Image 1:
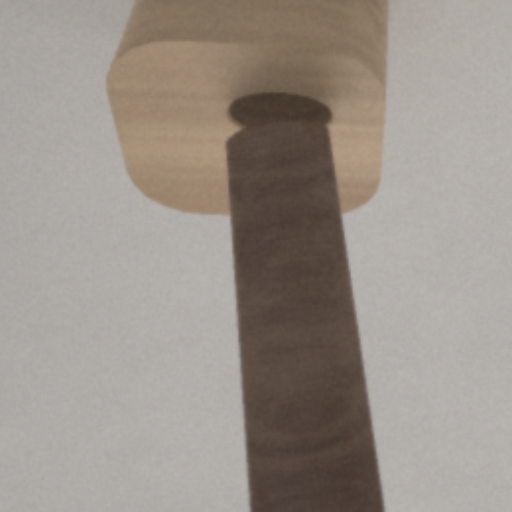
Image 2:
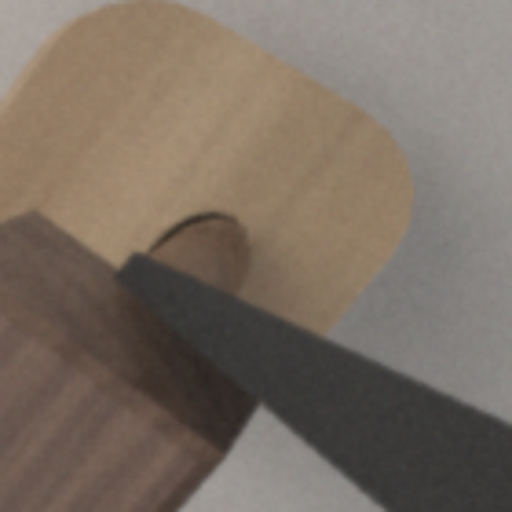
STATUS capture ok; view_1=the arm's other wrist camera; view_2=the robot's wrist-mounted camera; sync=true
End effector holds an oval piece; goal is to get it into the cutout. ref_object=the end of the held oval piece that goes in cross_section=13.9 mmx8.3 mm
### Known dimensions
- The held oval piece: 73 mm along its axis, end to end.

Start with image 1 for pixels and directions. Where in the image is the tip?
[277, 132]
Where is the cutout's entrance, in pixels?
[280, 115]
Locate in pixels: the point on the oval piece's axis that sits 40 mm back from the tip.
[311, 451]
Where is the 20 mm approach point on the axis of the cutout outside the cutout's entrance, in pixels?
[261, 239]
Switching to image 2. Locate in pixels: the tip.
[193, 277]
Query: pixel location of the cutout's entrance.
[189, 273]
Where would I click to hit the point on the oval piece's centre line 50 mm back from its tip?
[74, 385]
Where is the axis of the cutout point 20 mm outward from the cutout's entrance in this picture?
[218, 302]
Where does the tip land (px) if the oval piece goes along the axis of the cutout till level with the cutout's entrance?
[189, 273]
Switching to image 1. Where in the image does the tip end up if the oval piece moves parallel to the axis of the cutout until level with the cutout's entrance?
[280, 115]
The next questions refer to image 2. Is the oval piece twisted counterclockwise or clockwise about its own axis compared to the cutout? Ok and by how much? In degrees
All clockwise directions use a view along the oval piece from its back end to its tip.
0°
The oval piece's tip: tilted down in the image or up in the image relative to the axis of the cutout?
up
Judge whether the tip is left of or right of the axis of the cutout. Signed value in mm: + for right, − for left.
0.0
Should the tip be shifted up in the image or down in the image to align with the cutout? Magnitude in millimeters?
0.0 mm
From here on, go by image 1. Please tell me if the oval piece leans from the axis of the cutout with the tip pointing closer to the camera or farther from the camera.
closer
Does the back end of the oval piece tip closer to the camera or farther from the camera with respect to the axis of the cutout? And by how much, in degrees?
farther, 10°
